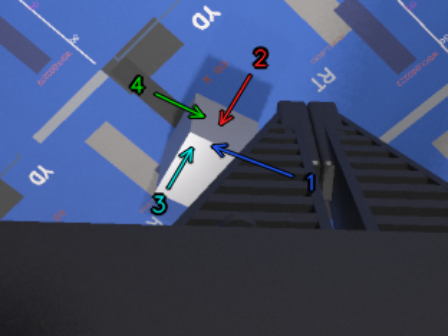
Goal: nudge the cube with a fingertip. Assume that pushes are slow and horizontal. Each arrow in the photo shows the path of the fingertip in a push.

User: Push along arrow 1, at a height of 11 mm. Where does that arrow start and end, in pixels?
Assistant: From (292, 176) to (213, 146)

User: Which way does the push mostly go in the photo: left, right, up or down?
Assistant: left

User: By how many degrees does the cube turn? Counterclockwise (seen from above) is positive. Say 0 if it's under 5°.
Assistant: 0
